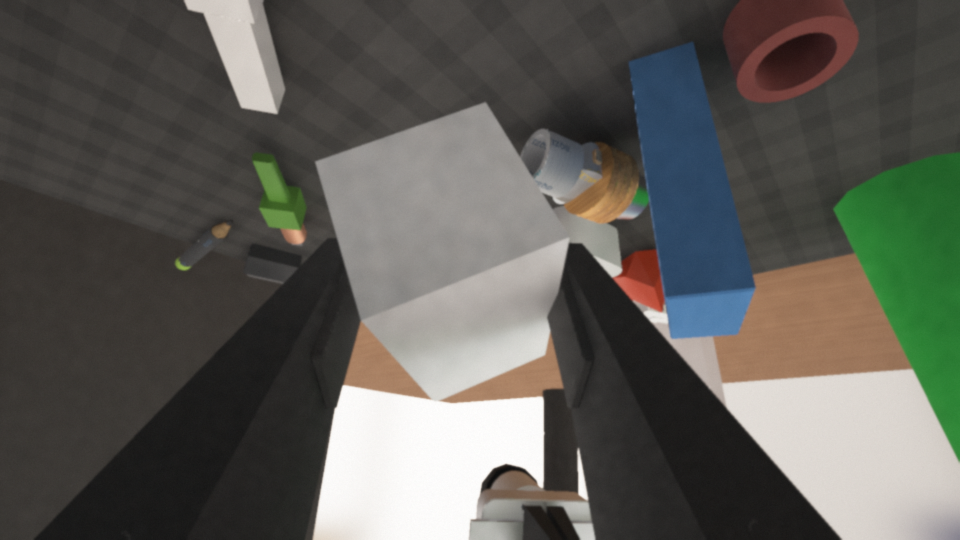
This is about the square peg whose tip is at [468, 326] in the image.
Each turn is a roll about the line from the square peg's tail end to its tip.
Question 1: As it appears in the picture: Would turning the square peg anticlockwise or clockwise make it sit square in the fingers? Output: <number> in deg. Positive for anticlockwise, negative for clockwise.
-21.6
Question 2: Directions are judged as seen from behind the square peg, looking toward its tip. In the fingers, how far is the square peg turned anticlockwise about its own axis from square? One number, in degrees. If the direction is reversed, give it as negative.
21.6
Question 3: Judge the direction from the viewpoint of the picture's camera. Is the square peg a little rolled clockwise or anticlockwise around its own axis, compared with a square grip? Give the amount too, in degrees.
Anticlockwise, 21.6 deg
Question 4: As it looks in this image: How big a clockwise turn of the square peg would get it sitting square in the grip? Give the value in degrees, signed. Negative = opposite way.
21.6
